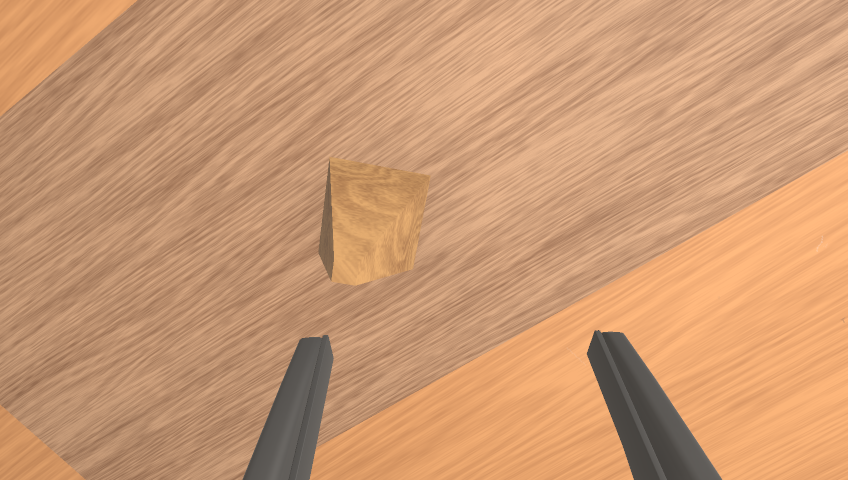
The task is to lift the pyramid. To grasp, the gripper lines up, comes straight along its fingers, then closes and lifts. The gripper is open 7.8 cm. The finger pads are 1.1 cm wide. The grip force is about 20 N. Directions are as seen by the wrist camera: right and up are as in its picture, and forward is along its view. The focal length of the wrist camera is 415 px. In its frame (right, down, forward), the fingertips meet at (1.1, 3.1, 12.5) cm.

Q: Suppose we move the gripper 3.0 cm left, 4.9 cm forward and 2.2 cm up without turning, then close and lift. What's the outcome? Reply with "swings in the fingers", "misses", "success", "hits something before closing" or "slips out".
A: success

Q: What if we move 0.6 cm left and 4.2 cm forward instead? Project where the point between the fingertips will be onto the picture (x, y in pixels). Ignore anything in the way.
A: (436, 317)

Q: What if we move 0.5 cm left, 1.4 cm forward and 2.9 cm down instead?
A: (441, 419)

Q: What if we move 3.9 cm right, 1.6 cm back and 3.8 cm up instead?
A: (613, 213)

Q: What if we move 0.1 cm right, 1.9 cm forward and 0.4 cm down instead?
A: (457, 340)

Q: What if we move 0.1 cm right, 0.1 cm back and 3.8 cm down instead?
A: (462, 470)

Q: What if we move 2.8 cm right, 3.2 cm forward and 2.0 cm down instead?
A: (528, 374)

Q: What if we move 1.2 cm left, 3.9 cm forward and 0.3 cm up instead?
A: (422, 312)
